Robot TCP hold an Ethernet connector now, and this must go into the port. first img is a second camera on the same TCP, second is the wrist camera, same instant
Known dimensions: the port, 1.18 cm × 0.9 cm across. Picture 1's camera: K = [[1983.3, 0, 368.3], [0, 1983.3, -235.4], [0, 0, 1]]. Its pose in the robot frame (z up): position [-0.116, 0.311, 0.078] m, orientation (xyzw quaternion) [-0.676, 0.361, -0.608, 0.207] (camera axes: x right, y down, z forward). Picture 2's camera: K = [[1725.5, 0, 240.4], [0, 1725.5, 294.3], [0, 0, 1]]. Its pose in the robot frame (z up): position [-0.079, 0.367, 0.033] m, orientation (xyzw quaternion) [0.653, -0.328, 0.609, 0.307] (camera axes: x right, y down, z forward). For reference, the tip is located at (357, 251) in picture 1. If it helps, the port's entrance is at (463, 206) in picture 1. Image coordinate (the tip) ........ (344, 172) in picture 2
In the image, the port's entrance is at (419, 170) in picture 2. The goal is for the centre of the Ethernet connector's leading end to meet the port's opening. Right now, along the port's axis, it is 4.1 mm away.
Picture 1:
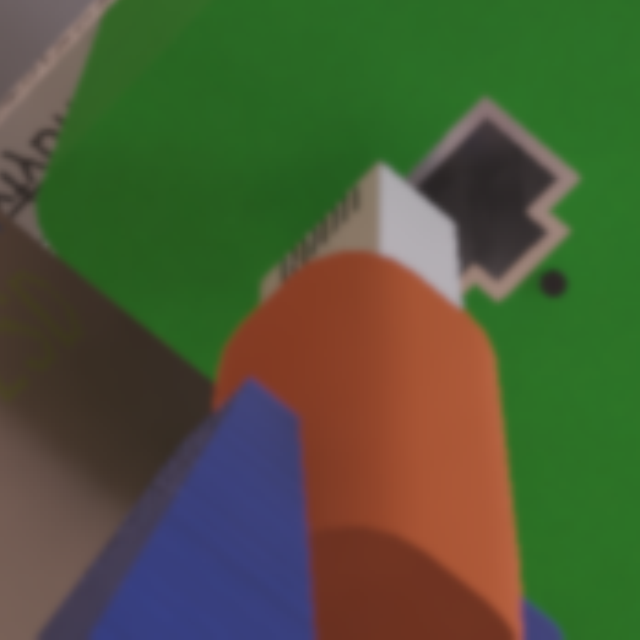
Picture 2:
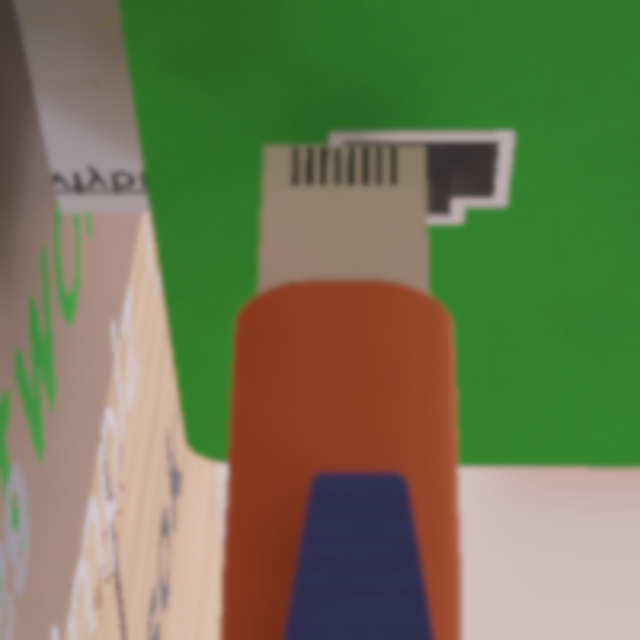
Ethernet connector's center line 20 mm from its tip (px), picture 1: (355, 418)
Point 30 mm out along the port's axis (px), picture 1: (489, 459)
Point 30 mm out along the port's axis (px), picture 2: (428, 511)
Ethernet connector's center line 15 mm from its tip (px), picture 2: (343, 339)
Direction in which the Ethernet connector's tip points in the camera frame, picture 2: [0.04, -0.80, 0.59]
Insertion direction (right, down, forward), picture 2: [0.04, -0.80, 0.59]
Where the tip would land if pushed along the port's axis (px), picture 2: (345, 130)
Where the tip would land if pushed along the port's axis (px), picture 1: (358, 222)

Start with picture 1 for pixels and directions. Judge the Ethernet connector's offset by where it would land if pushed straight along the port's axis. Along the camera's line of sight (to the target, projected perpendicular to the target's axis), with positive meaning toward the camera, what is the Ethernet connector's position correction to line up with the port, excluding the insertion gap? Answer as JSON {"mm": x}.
{"mm": 1}

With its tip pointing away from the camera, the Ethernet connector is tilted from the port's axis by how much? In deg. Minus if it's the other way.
0
